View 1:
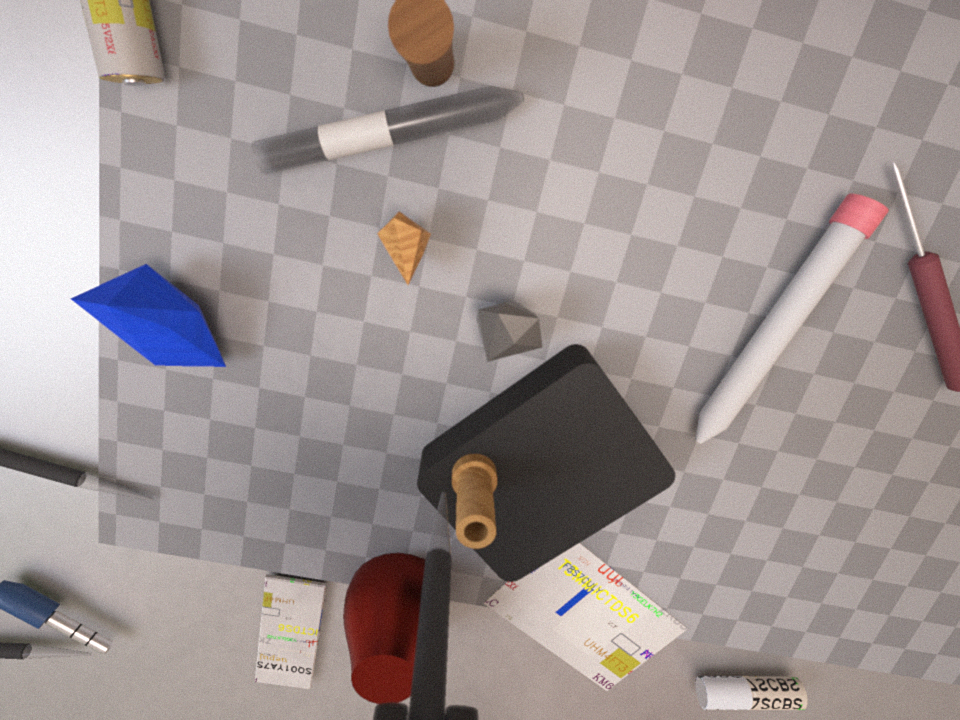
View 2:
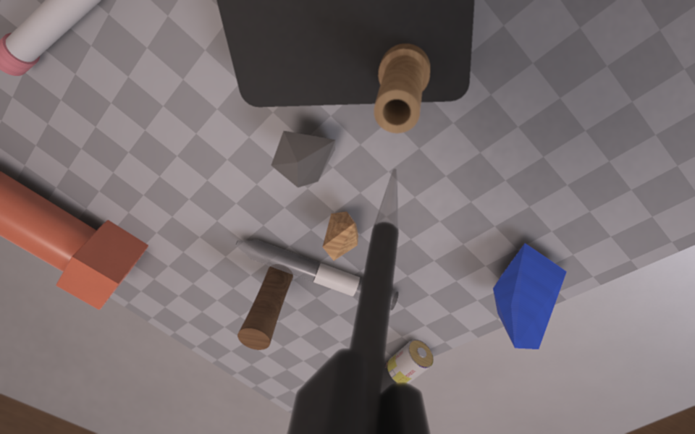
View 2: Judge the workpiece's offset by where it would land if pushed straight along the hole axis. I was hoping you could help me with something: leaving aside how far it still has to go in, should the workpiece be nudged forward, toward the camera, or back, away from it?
forward
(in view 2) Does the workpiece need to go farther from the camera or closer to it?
Closer to the camera, by 18 mm.
